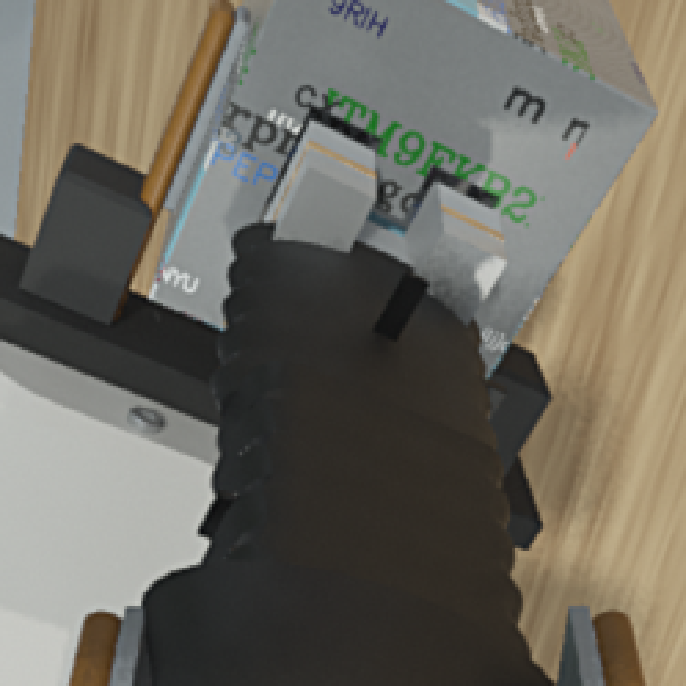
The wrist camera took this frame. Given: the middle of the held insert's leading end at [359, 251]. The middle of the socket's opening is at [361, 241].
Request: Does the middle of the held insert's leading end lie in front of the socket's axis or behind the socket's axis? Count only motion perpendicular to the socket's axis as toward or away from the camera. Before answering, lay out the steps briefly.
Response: Tip at [359, 251], socket at [361, 241]
Gap along the axis ≈ 8.3 mm
Pushed straight in, it lands at [359, 220]
Its miss has a component of 21.0 px toward the viewer
Scale that way ≈ 7.54 px/mm
Offset = 21.0 / 7.54 = 2.8 mm
=> In front

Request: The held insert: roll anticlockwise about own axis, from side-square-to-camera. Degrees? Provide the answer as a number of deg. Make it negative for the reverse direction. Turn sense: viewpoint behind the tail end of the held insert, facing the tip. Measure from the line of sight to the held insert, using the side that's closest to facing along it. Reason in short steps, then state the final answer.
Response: Across its tip, its midline runs from [272, 210] to [443, 290]
Square to the camera, that would run from [264, 252] to [454, 250]
So it's rolled about 27° clockwise
=> -27

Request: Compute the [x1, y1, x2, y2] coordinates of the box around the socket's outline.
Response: [229, 114, 498, 353]

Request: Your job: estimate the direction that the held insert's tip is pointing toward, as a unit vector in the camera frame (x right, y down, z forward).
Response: [-0.01, -0.68, 0.73]

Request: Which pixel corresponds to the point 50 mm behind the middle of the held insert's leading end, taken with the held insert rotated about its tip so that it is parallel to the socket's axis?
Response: [360, 502]
